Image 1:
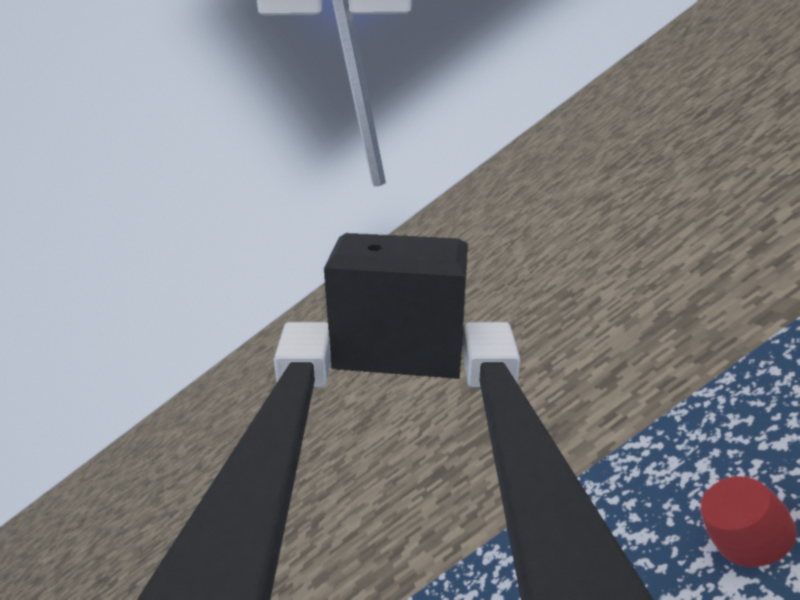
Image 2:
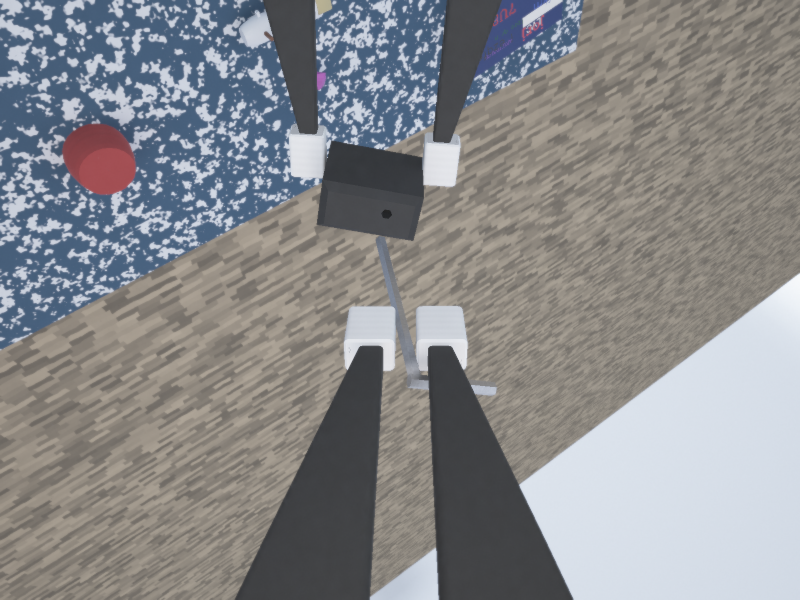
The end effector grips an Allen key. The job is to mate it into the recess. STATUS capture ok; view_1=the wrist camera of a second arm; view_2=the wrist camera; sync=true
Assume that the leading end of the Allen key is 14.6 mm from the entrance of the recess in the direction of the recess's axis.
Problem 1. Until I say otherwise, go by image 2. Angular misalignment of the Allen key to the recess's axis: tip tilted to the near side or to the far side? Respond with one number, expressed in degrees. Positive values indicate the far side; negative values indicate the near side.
-1

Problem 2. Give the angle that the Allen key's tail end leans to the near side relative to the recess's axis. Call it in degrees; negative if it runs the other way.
-1

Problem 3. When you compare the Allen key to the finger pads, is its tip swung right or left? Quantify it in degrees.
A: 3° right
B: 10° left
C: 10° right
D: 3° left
B

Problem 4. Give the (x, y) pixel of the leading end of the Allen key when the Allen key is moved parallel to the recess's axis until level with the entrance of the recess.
(382, 213)

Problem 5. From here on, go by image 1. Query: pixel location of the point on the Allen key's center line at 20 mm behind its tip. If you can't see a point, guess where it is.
(358, 84)

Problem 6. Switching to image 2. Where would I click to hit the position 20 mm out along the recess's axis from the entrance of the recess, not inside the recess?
(384, 252)

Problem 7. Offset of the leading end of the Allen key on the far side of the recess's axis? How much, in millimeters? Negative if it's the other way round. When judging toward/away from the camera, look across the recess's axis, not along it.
-0.3

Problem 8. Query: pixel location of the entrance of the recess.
(386, 214)

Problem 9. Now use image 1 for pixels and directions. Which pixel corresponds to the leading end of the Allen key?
(379, 184)

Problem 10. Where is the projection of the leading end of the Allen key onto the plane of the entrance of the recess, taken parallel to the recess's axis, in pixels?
(380, 248)

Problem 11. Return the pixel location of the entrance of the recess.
(374, 247)

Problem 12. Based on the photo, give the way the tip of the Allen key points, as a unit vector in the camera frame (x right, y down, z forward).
[0.18, 0.85, 0.49]

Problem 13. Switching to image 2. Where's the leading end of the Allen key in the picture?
(380, 240)

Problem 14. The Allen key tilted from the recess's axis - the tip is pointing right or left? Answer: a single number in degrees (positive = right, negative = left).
-10

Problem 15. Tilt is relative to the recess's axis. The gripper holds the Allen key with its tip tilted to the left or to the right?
The tip is tilted to the left.

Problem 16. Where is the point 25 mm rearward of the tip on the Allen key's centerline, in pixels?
(394, 297)

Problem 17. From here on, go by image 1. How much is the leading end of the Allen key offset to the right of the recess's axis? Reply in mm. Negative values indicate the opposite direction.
1.3

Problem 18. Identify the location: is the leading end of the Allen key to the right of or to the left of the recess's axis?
Right
